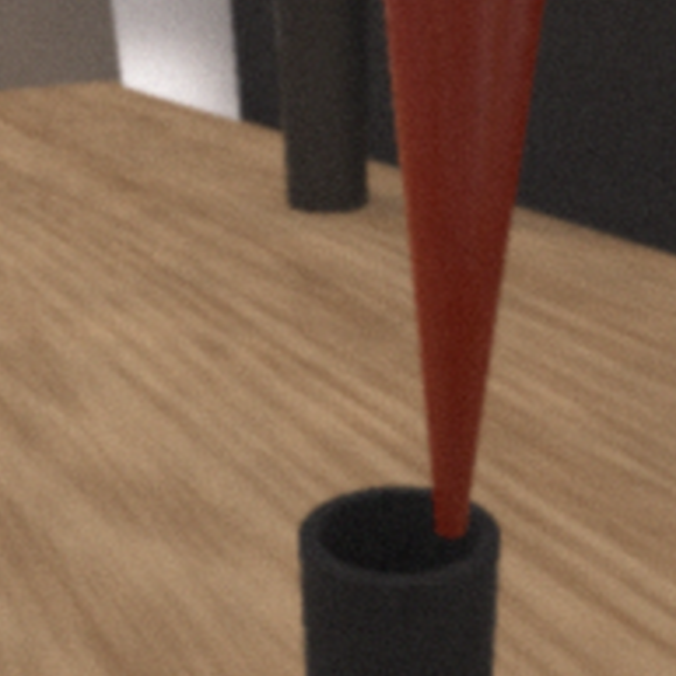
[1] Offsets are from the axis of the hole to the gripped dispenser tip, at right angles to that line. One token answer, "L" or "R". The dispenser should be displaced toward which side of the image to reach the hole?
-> L
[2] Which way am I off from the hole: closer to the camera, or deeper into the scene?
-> Closer to the camera.
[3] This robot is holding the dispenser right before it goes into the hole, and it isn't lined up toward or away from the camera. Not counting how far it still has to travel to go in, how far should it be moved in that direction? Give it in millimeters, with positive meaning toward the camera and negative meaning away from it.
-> -2.5 mm
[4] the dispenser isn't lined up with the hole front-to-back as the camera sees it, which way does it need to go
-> back, away from the camera
